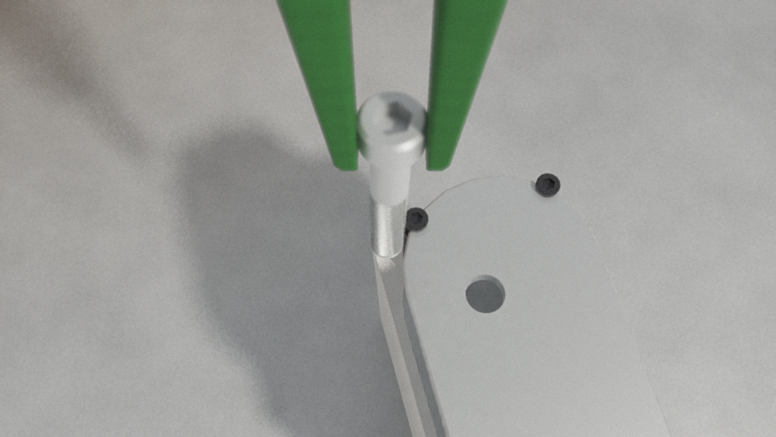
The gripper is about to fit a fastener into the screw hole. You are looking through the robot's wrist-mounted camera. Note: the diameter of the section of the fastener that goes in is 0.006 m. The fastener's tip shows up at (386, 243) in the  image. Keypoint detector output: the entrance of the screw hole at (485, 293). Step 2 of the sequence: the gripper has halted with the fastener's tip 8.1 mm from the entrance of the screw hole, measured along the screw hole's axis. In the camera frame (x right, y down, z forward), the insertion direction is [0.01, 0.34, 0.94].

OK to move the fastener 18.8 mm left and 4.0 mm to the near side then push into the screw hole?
No. That move goes the wrong way. Tilt the fastener's top 5.2° to the near side, pivoting on its bottom. Move the fastener 18.8 mm right and 4.0 mm to the near side. Then push it straight in.

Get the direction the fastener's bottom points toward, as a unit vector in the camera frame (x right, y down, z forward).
[-0.03, 0.42, 0.91]

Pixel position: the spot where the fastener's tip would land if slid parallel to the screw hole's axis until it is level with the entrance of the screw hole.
(387, 257)
